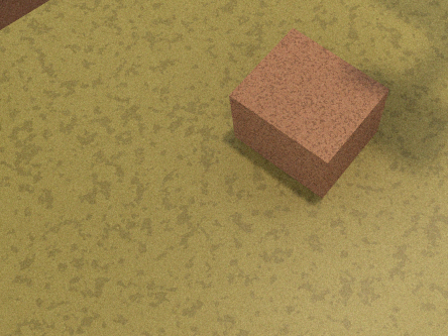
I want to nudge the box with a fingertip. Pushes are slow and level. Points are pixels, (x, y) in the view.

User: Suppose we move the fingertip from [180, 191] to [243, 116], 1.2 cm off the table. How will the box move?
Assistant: It slides, and turns clockwise by about 30° (seen from above).
